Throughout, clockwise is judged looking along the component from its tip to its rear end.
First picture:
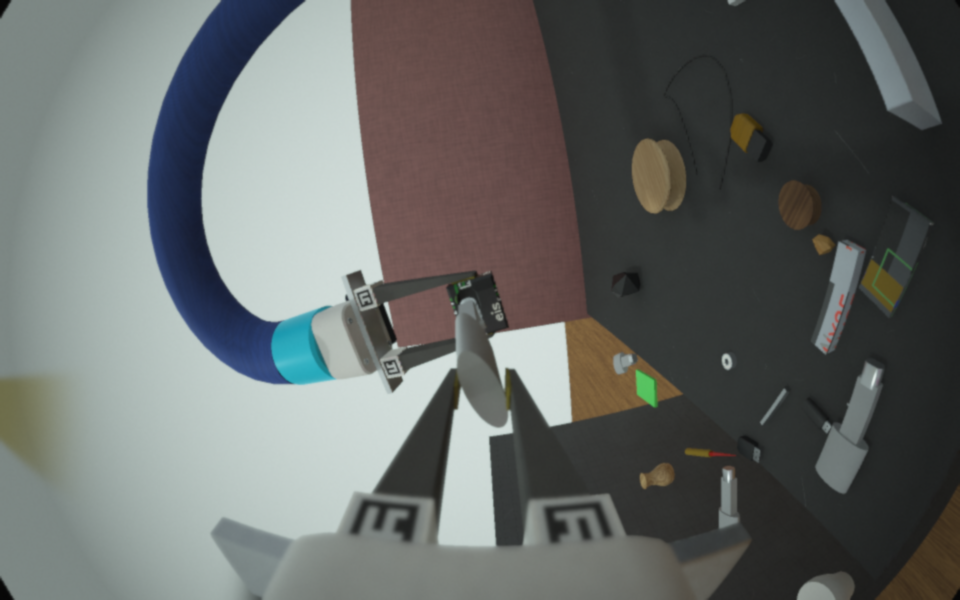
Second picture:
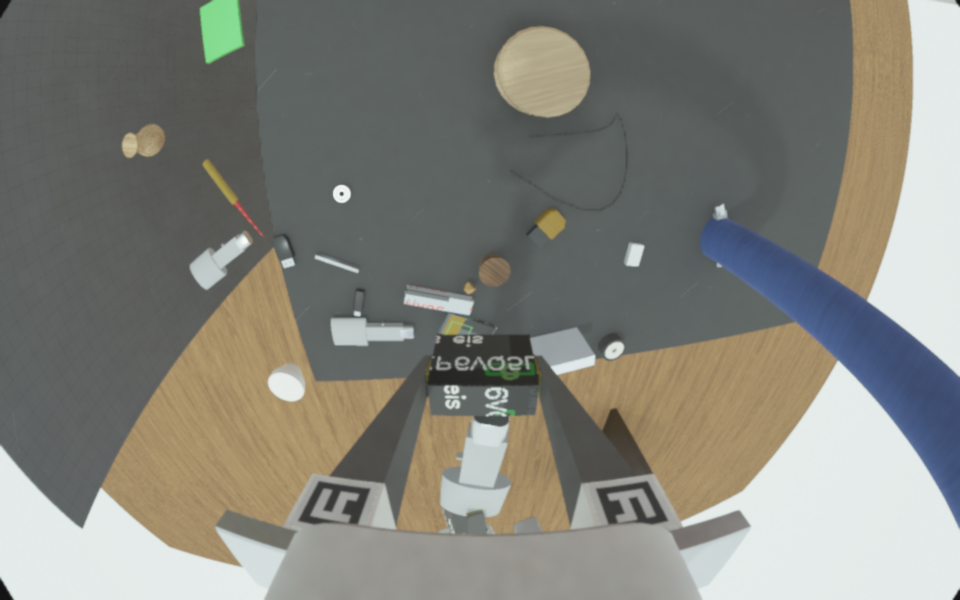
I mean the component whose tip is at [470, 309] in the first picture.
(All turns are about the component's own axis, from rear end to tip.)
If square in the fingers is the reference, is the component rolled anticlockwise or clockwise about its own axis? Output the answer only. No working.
clockwise
